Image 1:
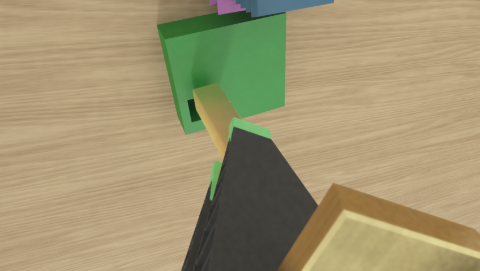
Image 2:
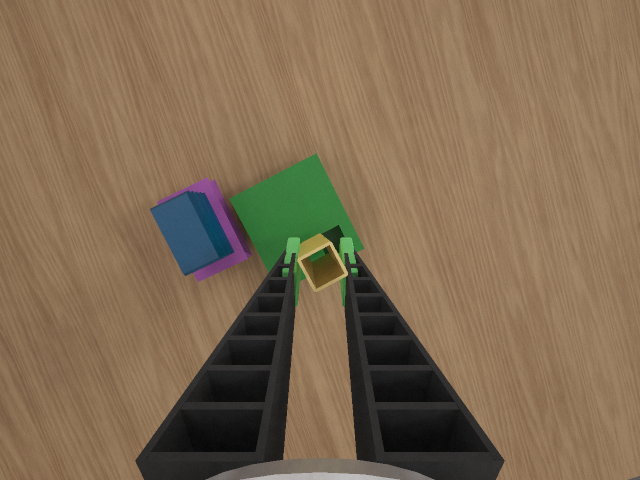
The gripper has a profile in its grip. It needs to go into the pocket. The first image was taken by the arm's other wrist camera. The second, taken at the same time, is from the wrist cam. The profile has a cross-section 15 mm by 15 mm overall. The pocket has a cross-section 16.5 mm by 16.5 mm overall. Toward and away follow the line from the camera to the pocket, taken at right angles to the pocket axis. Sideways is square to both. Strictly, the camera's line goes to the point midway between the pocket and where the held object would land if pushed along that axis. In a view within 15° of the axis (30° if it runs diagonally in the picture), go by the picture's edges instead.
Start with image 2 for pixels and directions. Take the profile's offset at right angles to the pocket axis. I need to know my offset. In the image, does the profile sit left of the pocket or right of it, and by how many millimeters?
Left of it, 11.4 mm

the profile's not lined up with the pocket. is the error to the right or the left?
to the left

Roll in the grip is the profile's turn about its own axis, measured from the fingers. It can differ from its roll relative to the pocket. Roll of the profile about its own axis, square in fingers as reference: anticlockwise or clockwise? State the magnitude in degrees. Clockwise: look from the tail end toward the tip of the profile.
anticlockwise, 28.0°

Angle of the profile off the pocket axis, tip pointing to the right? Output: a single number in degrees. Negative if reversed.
-2.1

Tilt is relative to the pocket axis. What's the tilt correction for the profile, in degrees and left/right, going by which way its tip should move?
2.1° right

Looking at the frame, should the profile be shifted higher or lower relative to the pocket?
Higher

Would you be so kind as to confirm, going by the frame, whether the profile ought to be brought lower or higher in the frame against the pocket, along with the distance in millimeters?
Higher, 3.6 mm

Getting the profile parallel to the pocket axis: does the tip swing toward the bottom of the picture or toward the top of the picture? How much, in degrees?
up, 2.2°

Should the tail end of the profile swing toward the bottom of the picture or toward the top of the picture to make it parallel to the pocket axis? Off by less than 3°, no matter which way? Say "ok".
ok

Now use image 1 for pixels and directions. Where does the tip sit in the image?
(206, 96)

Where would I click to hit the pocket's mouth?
(202, 108)

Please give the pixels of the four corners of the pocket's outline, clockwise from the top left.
(187, 100), (213, 93), (217, 115), (191, 122)

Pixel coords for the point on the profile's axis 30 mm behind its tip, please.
(225, 127)

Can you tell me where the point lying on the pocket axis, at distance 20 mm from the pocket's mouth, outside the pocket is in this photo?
(212, 126)

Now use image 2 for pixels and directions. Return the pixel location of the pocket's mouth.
(333, 241)

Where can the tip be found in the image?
(315, 248)

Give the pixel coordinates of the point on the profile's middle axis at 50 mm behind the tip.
(319, 257)

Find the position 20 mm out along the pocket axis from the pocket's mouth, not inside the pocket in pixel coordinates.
(334, 245)

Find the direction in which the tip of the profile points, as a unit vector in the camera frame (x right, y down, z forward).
[-0.05, -0.06, 1.00]

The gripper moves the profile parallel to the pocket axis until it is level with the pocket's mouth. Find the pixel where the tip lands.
(315, 247)

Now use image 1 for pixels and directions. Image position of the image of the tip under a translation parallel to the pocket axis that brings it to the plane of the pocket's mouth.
(203, 90)
